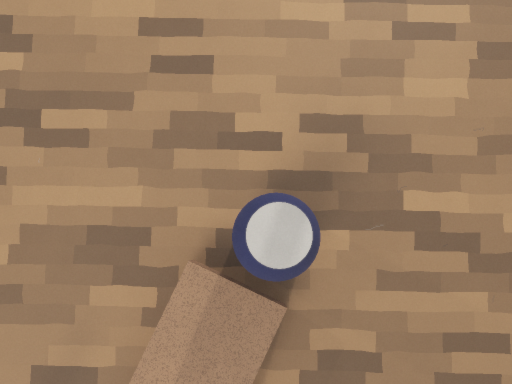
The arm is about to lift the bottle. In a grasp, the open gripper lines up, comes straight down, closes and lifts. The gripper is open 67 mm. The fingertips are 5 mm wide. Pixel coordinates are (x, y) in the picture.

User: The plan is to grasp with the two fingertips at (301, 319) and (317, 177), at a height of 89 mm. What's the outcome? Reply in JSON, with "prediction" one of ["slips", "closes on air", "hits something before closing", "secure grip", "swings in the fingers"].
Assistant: {"prediction": "slips"}
